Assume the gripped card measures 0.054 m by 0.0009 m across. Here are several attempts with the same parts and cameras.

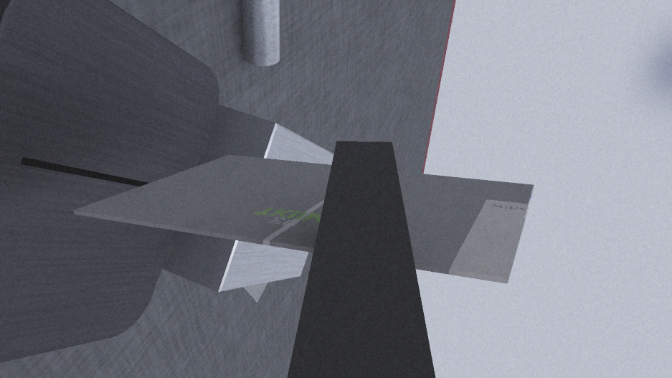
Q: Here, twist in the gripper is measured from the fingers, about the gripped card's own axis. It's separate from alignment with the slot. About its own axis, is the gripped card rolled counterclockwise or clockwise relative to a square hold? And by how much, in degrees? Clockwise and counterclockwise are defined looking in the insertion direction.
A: clockwise, 25 deg

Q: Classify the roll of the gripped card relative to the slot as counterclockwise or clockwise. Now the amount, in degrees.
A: counterclockwise, 23 deg
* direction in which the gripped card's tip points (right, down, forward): [-0.94, -0.12, 0.33]

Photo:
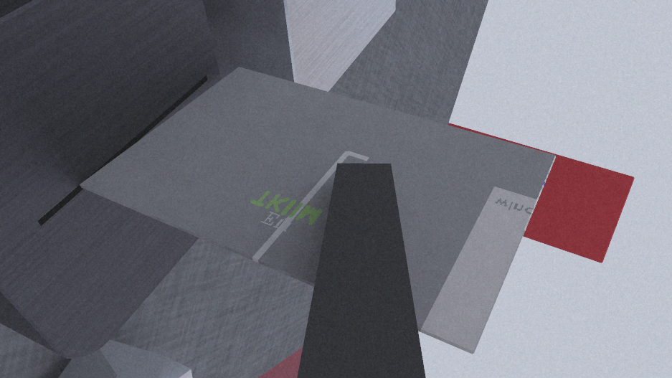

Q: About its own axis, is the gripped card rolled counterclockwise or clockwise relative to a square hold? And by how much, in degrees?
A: 0 deg

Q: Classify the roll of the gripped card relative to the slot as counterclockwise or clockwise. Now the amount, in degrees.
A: clockwise, 3 deg
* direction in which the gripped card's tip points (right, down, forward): [-0.89, -0.31, 0.34]

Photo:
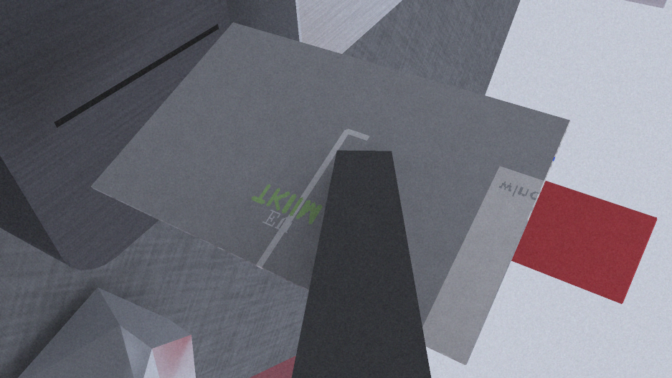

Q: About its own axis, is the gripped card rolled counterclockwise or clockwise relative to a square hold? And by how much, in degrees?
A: counterclockwise, 17 deg

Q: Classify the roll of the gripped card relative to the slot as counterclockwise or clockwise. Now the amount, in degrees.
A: counterclockwise, 17 deg
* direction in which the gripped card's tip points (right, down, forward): [-0.88, -0.35, 0.33]

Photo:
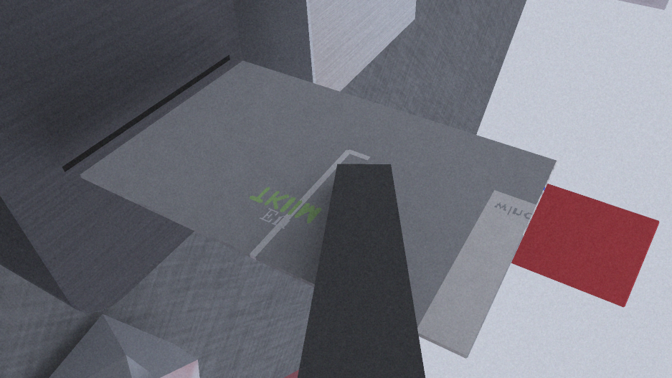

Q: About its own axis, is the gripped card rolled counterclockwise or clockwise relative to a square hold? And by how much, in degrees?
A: 0 deg

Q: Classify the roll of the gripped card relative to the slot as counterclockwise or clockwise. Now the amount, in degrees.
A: 0 deg
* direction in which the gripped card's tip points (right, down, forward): [-0.88, -0.35, 0.33]

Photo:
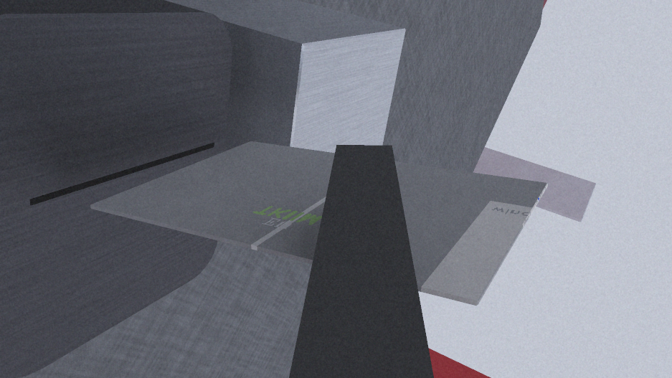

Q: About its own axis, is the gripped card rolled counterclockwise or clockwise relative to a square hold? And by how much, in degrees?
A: clockwise, 19 deg

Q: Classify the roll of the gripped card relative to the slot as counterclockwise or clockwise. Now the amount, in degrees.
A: counterclockwise, 3 deg
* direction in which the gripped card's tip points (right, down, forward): [-0.89, -0.16, 0.44]

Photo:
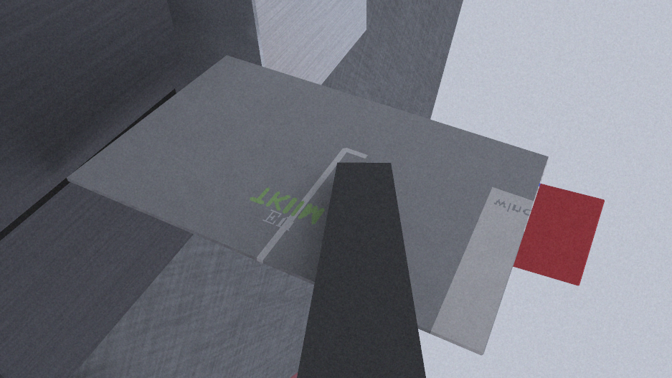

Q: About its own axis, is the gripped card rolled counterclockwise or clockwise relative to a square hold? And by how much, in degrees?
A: 0 deg

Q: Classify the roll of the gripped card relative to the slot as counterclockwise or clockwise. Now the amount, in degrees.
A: 0 deg
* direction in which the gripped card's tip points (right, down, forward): [-0.91, -0.34, 0.25]

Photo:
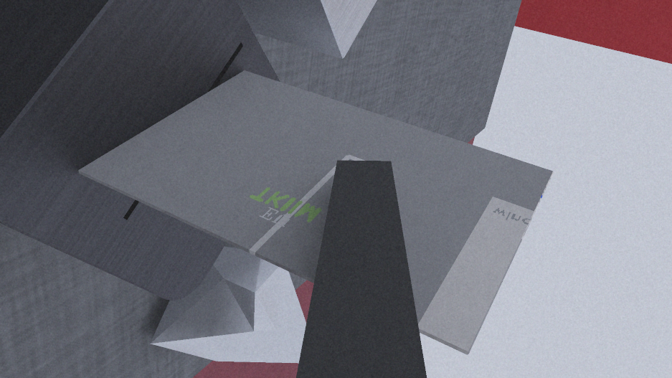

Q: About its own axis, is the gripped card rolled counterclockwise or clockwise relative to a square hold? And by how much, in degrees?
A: clockwise, 4 deg

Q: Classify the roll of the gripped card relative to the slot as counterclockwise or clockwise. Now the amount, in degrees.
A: clockwise, 29 deg
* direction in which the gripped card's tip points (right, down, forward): [-0.88, -0.35, 0.33]
